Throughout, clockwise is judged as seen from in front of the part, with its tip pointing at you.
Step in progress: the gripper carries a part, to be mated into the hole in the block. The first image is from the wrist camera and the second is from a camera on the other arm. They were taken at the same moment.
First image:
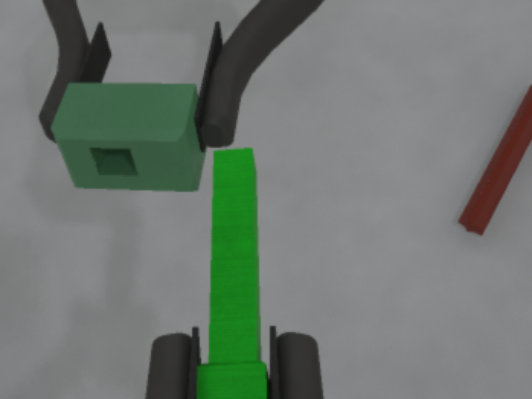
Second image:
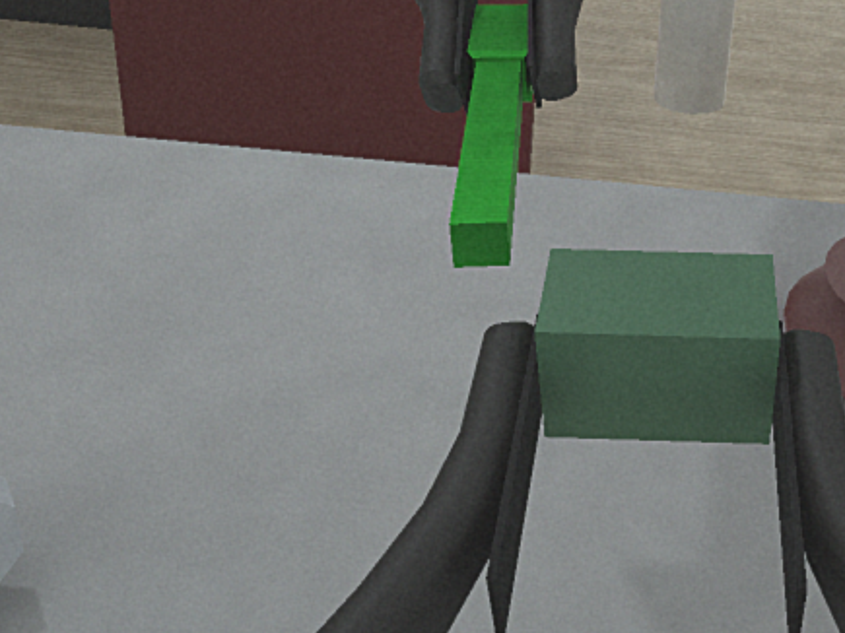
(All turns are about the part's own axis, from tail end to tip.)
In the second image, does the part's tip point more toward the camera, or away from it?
toward
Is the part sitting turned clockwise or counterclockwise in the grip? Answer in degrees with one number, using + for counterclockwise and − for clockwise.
-6
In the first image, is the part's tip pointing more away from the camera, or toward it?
away
